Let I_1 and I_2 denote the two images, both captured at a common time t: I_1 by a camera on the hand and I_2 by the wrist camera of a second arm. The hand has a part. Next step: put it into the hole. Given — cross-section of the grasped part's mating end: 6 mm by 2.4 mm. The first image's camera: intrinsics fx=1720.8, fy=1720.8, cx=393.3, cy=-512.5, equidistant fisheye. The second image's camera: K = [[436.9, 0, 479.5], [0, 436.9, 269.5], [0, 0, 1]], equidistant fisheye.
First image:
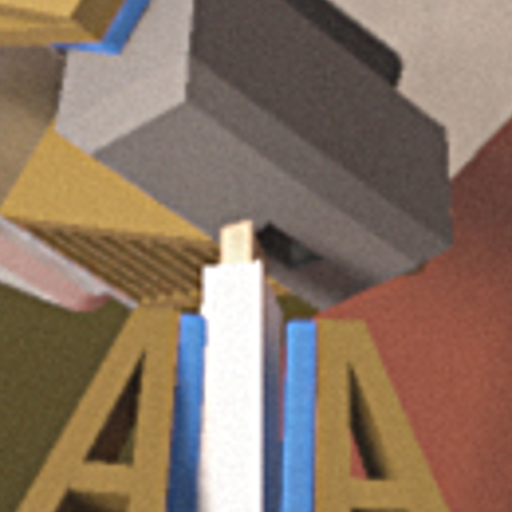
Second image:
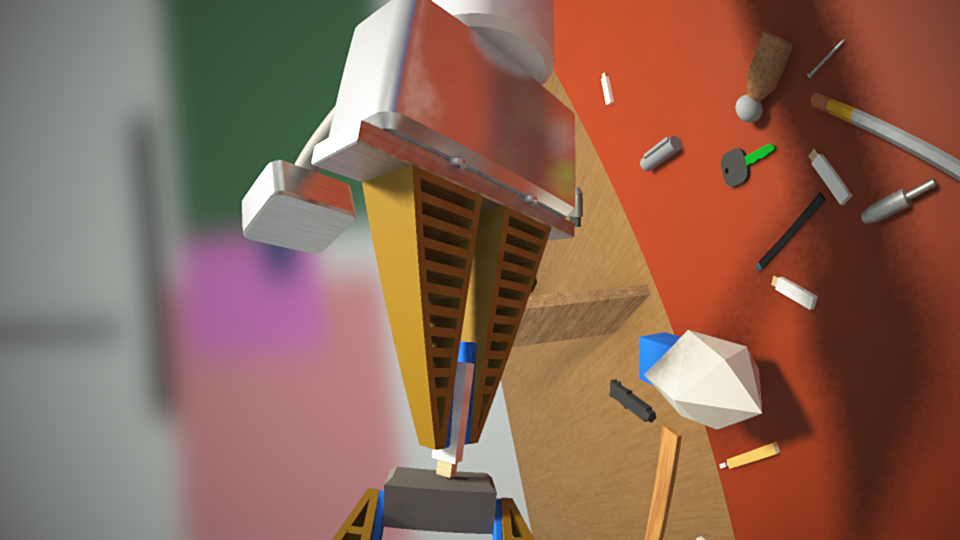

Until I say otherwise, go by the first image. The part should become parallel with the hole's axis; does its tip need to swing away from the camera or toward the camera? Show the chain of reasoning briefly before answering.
If it were straight, the part would be seen about 53° from end-on
It's seen about 55° from end-on
Its tail end leans 55 - 53 = 2° away from the camera, so its tip points toward the camera
Final answer: Away
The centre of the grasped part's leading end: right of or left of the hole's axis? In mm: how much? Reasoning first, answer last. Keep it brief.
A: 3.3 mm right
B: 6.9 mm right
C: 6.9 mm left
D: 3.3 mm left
Tip at [244, 241], hole at [283, 249]
Gap along the axis ≈ 1.0 mm
Pushed straight in, it lands at [244, 232]
Its miss has a component of 39.5 px left
Scale that way ≈ 11.98 px/mm
Offset = 39.5 / 11.98 = 3.3 mm
Final answer: D
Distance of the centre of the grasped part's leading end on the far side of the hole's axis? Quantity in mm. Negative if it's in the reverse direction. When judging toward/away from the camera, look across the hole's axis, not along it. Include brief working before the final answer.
The first image: tip at [244, 241], hole at [283, 249]
The second image: tip at [445, 475], hole at [457, 478]
Let g be the gap along the axis, d the offset away from the first image's camera, and s the offset to the right in the first image
s ≈ -3.3 mm
In the first image it looks -0.5 mm out along the axis: 0.8 g + 0.6 d + 0.01 s = -0.5
In the second image it looks 0.6 mm out along the axis: 0.95 g - 0.21 d + 0.23 s = 0.6
Solving: g = 1.0 mm, d = -2.1 mm
Final answer: -2.1
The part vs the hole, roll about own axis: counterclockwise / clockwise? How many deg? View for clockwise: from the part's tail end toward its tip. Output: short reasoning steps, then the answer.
Across its tip, its midline runs from [229, 242] to [258, 239]
Matched to the hole, that would run from [233, 246] to [254, 236]
So it's rolled about 30° clockwise
Final answer: Clockwise, 30 degrees
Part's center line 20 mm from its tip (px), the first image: [242, 449]
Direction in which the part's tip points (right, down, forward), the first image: [-0.05, -0.50, 0.86]
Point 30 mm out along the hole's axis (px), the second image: [464, 381]
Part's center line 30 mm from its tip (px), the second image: [457, 377]
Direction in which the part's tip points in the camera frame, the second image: [-0.12, 0.98, -0.17]
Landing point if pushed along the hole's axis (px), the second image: [444, 478]
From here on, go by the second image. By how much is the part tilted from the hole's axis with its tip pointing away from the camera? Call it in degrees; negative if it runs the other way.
0
